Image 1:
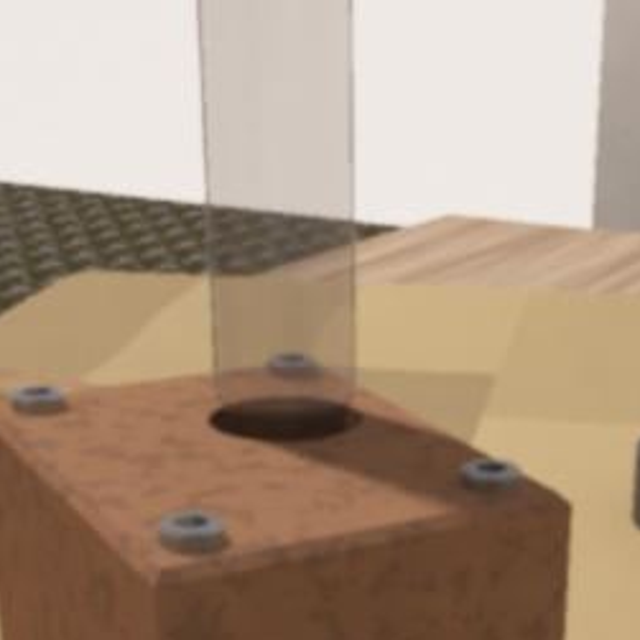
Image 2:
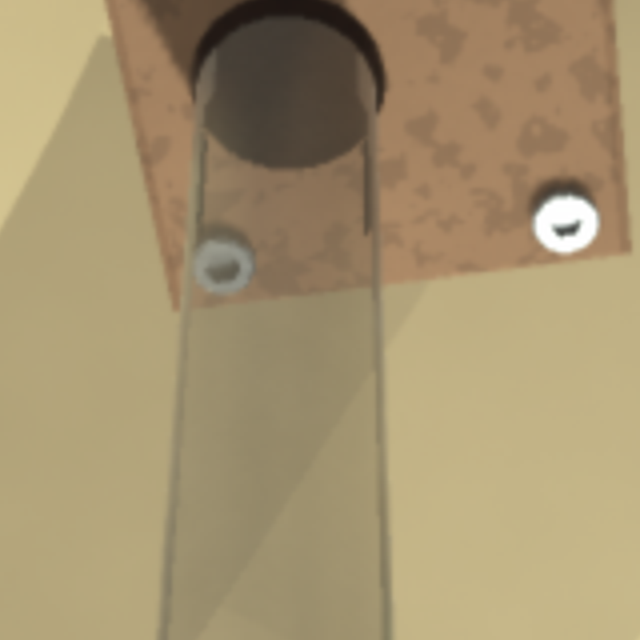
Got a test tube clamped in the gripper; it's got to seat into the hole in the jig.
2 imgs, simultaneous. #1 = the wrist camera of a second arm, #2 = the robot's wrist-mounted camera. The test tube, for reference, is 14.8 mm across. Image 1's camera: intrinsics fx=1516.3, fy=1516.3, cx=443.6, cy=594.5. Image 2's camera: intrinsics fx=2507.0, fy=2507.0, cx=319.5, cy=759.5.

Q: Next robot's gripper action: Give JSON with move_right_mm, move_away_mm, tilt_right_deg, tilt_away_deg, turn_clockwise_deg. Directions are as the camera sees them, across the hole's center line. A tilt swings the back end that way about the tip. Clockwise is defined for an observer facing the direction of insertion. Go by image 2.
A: {"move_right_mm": 0.1, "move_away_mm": 0.0, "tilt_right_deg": 0, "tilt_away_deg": 0, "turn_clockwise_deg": 0}
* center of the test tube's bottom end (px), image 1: (285, 399)
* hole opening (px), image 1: (285, 418)
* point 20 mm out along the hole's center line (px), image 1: (280, 226)
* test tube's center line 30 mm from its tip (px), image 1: (277, 101)
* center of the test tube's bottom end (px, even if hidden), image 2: (286, 95)
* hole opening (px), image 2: (287, 83)
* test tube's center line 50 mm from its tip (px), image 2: (279, 459)
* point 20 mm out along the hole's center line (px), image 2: (285, 210)
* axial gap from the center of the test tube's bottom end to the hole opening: 2.0 mm
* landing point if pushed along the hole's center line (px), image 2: (286, 83)
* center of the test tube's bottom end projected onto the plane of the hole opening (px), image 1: (286, 418)
